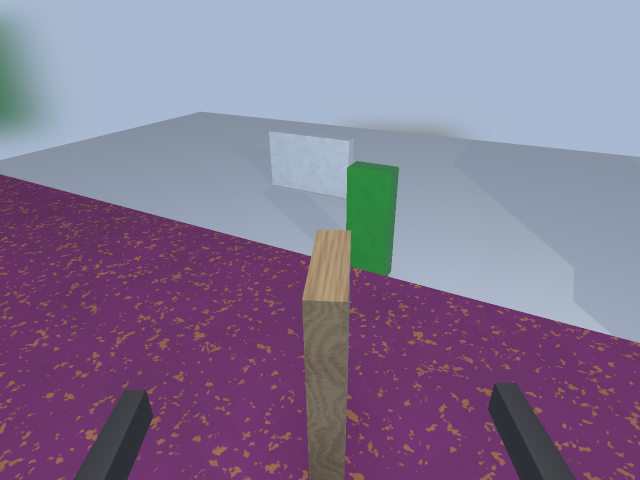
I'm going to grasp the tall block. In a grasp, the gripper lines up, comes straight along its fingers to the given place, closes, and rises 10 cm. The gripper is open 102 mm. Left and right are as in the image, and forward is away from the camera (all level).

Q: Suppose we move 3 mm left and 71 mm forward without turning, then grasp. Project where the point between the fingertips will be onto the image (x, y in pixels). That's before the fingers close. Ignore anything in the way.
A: (312, 273)

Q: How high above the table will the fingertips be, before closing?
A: 118 mm

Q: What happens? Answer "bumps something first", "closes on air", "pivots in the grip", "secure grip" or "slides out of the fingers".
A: secure grip

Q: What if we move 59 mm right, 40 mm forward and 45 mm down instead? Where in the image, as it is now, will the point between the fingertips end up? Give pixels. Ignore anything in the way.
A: (458, 399)

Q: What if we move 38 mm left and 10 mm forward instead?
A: (202, 375)

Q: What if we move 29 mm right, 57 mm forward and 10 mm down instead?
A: (389, 309)

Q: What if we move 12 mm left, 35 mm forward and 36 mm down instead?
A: (294, 392)

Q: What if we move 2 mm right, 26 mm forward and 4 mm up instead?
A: (326, 331)

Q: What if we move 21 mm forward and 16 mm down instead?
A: (321, 385)
